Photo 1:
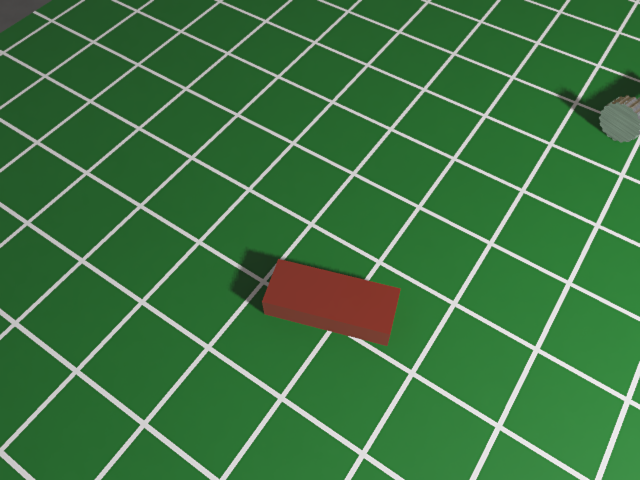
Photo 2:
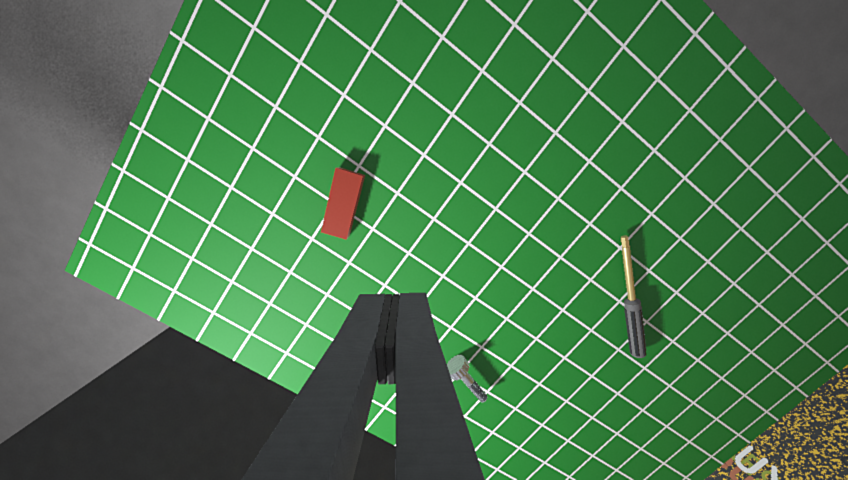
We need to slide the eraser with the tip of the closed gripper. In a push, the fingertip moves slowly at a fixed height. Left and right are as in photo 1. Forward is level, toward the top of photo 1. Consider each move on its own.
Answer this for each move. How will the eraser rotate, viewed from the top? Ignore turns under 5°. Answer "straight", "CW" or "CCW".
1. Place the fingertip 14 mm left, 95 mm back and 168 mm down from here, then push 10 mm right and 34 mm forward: CCW
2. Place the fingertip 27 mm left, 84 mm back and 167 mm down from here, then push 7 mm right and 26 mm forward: CW
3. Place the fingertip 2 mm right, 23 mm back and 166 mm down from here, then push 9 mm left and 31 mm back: CW
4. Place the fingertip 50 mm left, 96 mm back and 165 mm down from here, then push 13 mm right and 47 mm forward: CW
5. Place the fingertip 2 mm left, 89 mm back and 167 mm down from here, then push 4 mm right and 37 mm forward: CCW
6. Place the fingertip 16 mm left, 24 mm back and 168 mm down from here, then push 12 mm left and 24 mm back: CCW
